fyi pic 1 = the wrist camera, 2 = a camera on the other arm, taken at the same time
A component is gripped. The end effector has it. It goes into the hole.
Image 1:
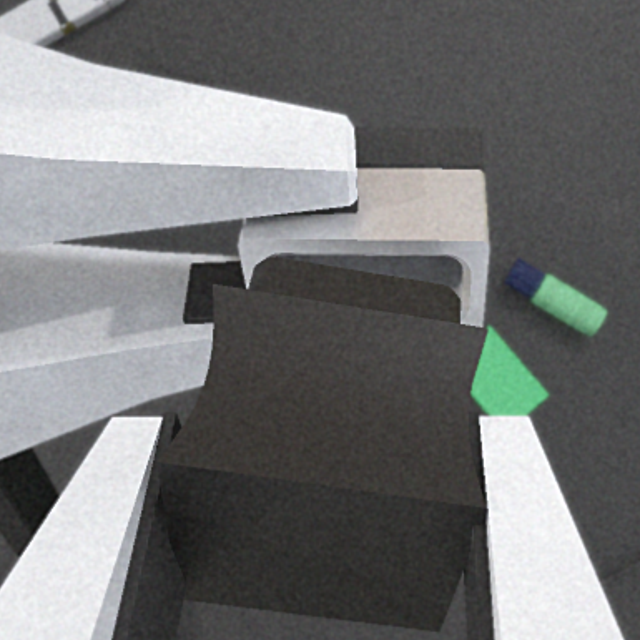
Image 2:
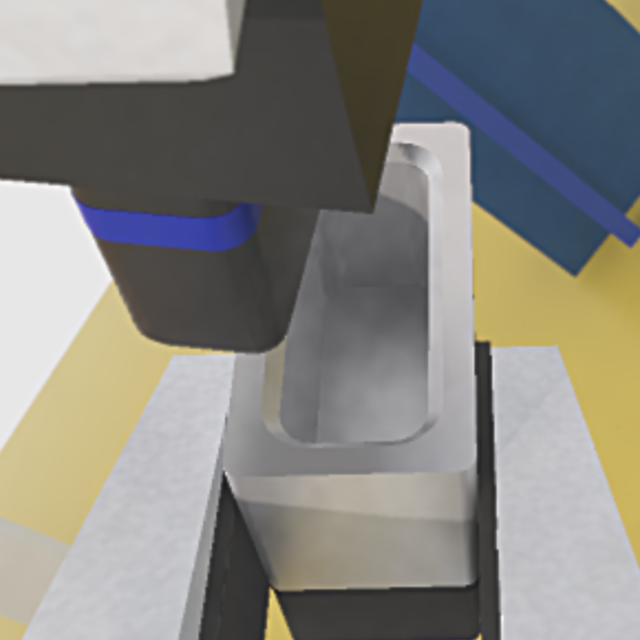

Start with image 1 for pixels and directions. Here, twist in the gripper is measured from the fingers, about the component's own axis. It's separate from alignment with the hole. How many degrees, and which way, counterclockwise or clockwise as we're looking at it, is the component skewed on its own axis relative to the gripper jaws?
8 degrees clockwise

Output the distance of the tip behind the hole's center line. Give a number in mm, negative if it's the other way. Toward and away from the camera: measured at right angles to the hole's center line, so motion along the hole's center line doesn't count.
-5.3

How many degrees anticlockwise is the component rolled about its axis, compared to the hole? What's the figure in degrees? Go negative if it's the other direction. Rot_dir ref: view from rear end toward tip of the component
-9

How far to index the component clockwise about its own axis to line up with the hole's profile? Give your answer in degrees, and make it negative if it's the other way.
-9

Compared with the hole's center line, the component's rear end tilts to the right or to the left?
Left

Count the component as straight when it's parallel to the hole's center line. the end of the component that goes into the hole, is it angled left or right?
right

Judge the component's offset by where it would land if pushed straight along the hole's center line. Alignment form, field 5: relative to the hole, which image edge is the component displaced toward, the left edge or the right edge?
Left edge

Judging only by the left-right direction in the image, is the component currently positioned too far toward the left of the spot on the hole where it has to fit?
Yes
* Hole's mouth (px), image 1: (366, 291)
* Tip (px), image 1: (357, 299)
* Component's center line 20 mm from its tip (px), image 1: (338, 422)
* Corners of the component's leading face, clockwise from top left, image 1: (260, 254), (459, 287), (446, 340), (260, 310)
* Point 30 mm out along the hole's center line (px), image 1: (353, 468)
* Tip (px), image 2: (255, 197)
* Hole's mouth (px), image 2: (358, 280)
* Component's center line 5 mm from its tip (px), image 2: (239, 136)
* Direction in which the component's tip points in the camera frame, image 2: [0.01, 0.48, 0.88]
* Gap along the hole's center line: 8.2 mm
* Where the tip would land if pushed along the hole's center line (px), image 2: (278, 287)
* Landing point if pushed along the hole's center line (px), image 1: (360, 256)
